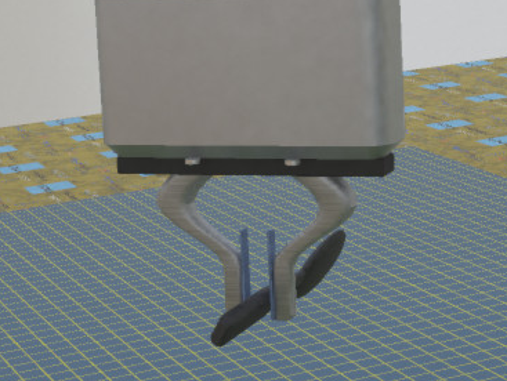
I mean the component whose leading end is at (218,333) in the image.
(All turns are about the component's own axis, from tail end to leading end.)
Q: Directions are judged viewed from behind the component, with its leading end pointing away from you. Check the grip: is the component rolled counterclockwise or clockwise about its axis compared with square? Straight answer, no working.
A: Counterclockwise
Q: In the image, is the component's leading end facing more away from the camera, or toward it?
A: Toward
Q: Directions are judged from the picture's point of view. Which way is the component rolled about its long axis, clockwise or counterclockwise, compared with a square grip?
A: Clockwise
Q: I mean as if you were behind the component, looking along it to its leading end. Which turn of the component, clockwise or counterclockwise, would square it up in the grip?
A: Clockwise
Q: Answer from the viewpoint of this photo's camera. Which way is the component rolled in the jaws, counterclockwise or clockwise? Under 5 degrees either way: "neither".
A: Clockwise
